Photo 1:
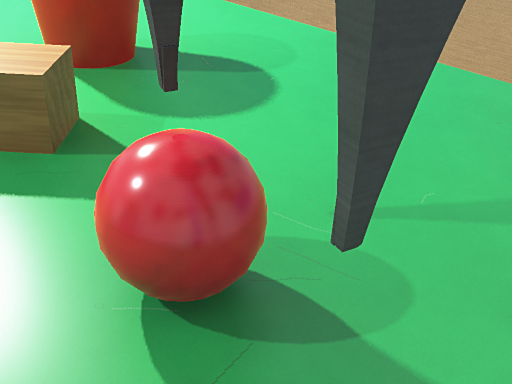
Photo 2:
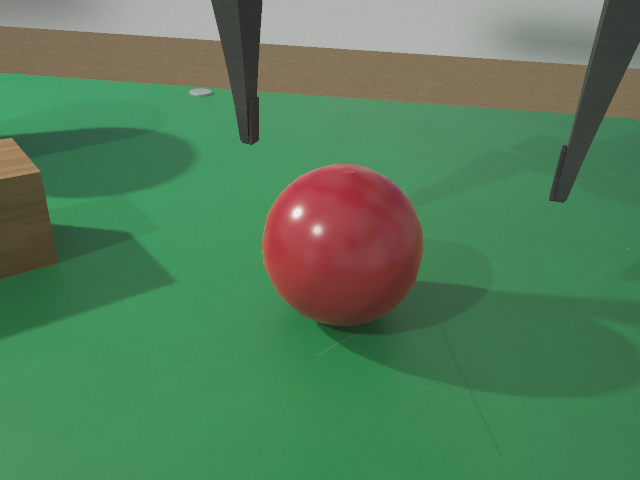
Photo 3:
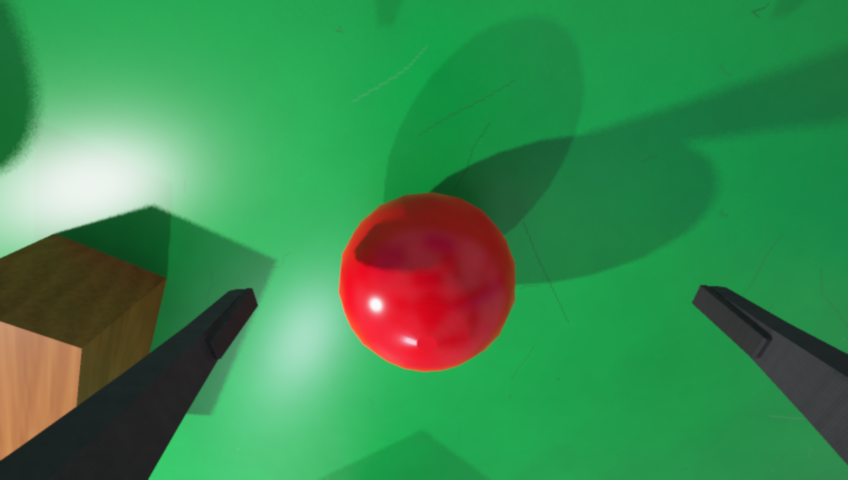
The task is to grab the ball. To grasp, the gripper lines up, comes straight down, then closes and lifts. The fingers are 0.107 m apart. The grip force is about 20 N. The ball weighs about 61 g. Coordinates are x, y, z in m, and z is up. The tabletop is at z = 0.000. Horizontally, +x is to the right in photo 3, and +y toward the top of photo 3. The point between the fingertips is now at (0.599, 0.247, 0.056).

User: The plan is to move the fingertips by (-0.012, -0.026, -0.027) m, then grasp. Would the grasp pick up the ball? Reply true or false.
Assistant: true
